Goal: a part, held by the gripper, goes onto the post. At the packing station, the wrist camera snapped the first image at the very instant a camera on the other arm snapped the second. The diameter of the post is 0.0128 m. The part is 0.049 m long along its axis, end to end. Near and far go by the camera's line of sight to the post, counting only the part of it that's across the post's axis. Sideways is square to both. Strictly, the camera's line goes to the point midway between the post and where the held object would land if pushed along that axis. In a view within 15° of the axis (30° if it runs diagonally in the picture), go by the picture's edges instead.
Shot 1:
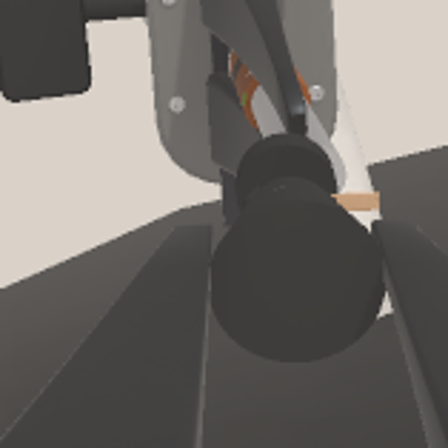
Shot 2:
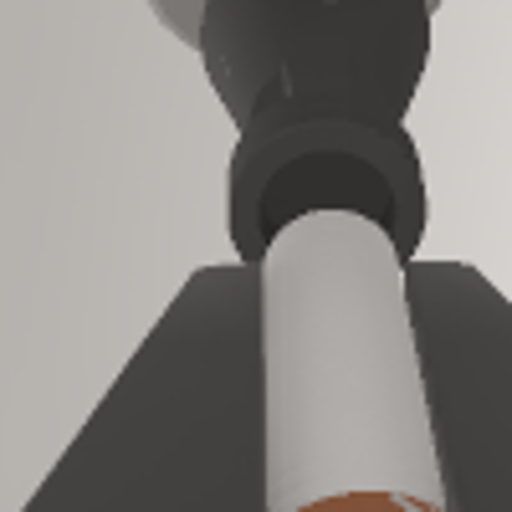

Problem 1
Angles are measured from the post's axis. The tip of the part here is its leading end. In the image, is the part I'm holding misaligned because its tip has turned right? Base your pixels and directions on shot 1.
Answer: Yes

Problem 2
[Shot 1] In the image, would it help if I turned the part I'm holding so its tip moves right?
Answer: No

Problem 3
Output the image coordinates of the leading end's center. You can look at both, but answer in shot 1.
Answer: (285, 179)

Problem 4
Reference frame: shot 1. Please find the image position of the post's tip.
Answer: (313, 176)

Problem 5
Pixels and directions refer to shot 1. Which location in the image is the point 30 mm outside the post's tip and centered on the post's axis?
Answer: (340, 231)

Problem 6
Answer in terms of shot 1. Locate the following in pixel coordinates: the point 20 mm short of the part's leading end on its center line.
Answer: (289, 216)

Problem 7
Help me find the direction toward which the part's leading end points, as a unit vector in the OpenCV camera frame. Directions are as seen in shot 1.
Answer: [0.02, -0.18, 0.98]

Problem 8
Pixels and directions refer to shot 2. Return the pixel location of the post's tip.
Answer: (330, 273)

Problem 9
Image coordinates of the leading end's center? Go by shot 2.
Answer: (327, 213)

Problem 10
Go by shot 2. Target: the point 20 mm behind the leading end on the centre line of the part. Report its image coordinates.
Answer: (321, 132)

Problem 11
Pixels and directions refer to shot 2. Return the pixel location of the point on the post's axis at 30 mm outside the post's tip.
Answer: (319, 172)

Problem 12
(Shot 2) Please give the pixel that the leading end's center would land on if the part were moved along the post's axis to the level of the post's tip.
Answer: (327, 217)

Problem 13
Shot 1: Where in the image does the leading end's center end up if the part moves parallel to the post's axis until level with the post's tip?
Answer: (284, 177)
